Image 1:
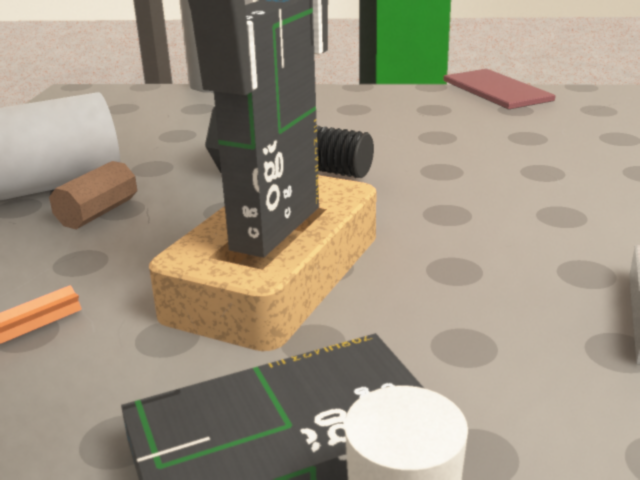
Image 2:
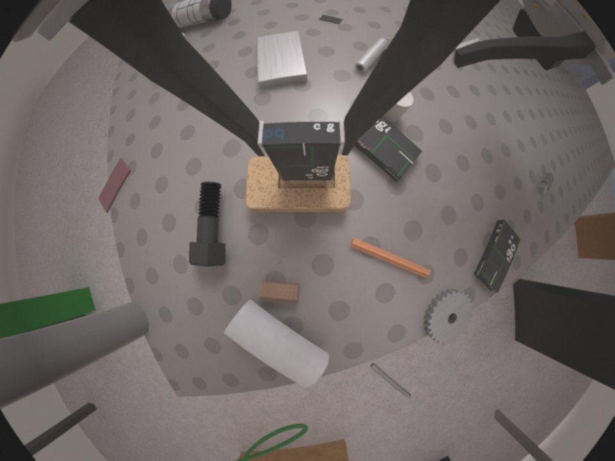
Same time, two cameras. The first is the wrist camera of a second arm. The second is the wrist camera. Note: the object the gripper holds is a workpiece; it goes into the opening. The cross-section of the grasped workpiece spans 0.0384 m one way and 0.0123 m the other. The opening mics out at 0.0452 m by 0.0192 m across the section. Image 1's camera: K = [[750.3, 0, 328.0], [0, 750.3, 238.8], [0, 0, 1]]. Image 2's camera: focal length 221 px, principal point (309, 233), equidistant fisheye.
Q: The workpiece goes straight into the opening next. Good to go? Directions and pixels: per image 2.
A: Yes. It's lined up and straight, so push it straight in.
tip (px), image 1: (276, 227)
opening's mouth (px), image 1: (271, 232)
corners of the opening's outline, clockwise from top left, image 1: (208, 257), (278, 200), (327, 209), (262, 269)
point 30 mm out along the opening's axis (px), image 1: (265, 145)
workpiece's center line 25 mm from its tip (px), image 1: (272, 155)
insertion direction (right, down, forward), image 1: [0.02, 0.89, 0.46]
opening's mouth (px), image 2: (306, 176)
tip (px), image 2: (306, 173)
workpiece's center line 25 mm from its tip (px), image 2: (305, 162)
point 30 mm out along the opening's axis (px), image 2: (304, 163)
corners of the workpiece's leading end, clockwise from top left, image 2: (282, 166), (331, 165), (331, 180), (282, 180)
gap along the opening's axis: 0.0022 m
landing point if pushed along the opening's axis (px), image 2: (306, 173)
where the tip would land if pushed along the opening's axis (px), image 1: (276, 233)
